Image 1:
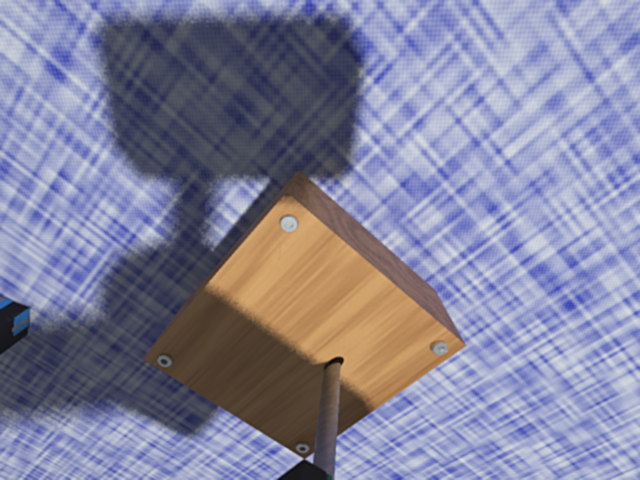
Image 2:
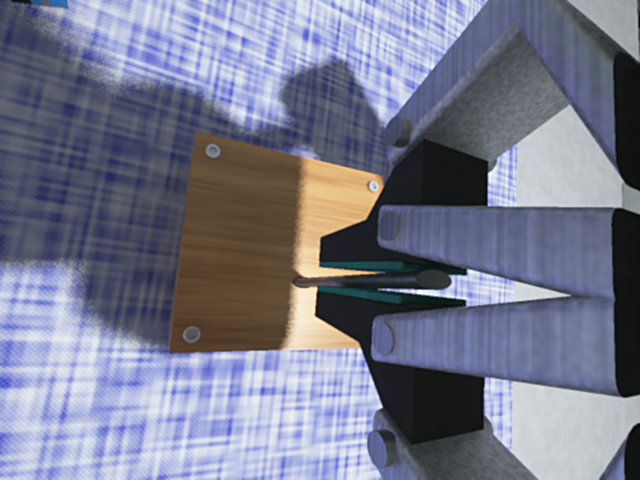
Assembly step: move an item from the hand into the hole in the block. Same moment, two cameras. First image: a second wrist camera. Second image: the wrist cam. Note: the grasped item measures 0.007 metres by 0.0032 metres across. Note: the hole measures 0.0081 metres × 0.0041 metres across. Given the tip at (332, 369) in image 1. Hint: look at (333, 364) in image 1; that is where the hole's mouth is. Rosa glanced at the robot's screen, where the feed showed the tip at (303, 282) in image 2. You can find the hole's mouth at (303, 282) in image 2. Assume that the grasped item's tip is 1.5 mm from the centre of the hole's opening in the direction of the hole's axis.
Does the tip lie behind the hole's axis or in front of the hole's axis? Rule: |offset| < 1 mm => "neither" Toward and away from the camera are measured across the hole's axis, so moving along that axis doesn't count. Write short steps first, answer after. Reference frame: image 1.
Image 1: tip at (332, 369), hole at (333, 364)
Image 2: tip at (303, 282), hole at (303, 282)
Let g be the gap along the axis, d the offset away from image 1's camera, and s the offset to the right in image 1
s ≈ -0.5 mm
In image 1 it looks 1.4 mm out along the axis: 0.7 g + 0.72 d = 1.4
In image 2 it looks 0.0 mm out along the axis: 0.39 g - 0.67 d + 0.64 s = 0.0
Solving: g = 1.6 mm, d = 0.4 mm
Final answer: neither
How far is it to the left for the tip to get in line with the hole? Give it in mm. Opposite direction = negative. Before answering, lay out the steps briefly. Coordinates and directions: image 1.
Tip at (332, 369), hole at (333, 364)
Gap along the axis ≈ 1.5 mm
Pushed straight in, it lands at (332, 365)
Its miss has a component of 1.6 px to the left
Scale that way ≈ 3.28 px/mm
Offset = 1.6 / 3.28 = 0.5 mm
Final answer: -0.5
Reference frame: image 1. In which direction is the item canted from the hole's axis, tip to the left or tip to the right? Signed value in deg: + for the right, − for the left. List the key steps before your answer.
Tip at (332, 369)
20 mm back along its center line: (326, 433)
If it were straight, that would be at (332, 432)
The difference has a component of 5.6 px to the left
At about 4.1 px/mm, that's 5.6 / 4.1 = 1.4 mm
Its rear end leans asin(1.4 / 20) = 4° that way, so its tip points to the right
Final answer: 4
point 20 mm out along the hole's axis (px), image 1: (334, 425)
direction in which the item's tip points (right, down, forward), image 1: [0.12, -0.41, 0.90]
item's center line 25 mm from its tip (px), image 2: (333, 281)
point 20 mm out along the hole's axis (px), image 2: (330, 284)
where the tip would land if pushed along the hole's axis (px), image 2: (301, 282)
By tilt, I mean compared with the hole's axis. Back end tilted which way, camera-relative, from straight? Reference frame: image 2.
Toward the camera.
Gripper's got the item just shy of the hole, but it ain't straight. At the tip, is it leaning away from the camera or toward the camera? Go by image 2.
Away
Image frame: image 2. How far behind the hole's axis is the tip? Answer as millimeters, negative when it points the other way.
-0.7
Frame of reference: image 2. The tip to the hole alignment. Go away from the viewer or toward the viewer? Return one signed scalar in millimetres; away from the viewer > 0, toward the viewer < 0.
0.7
